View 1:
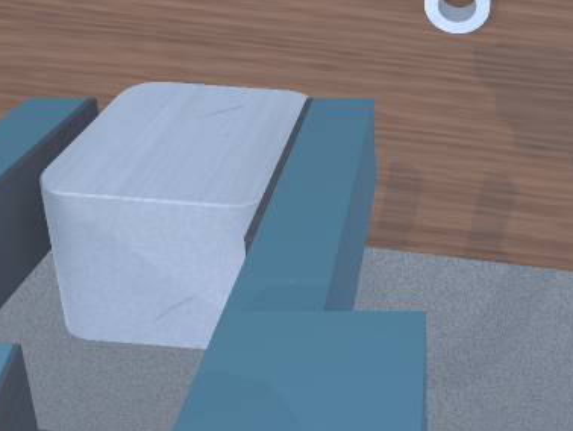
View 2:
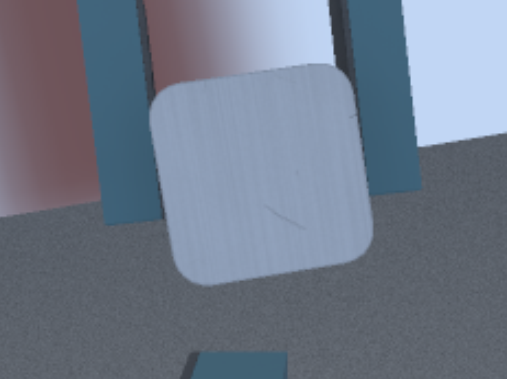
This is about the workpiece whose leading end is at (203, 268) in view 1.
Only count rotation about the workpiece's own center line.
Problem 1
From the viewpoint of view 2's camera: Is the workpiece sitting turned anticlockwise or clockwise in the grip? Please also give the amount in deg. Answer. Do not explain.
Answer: 3° anticlockwise
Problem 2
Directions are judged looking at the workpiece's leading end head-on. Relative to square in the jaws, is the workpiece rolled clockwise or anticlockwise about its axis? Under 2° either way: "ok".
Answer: Anticlockwise
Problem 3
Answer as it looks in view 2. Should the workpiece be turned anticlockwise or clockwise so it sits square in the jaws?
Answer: Clockwise
